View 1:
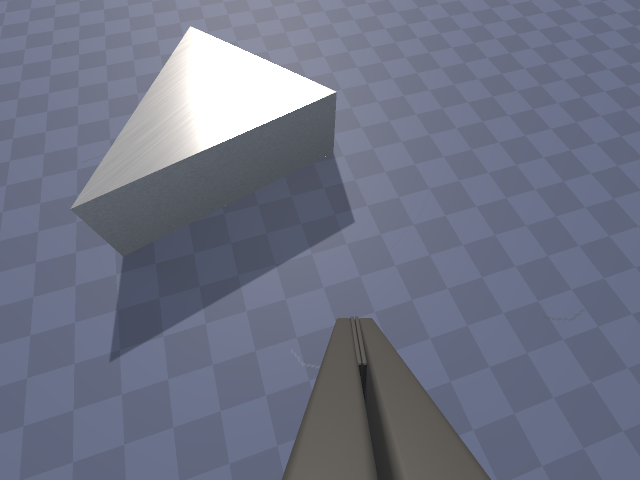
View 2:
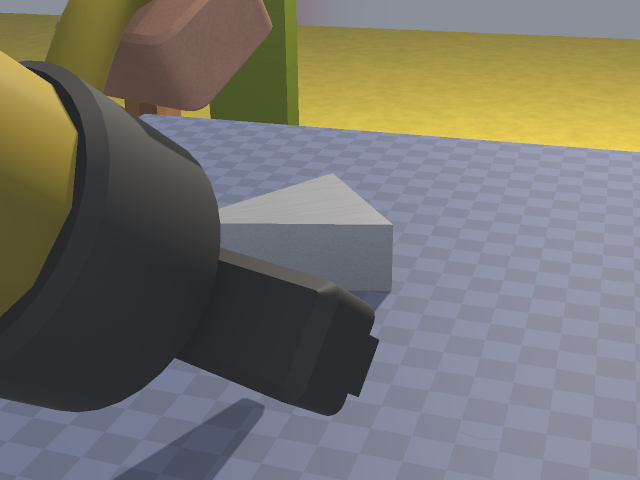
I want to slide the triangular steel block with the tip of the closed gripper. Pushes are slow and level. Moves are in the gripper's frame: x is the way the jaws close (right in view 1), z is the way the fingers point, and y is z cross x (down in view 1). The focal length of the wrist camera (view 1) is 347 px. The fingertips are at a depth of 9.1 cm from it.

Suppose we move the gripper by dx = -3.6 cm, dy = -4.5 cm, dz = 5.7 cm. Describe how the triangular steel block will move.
It slides, and turns counterclockwise by about 15° (seen from above).

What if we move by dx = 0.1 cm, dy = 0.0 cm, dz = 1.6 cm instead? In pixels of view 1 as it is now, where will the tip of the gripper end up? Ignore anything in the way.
(352, 300)
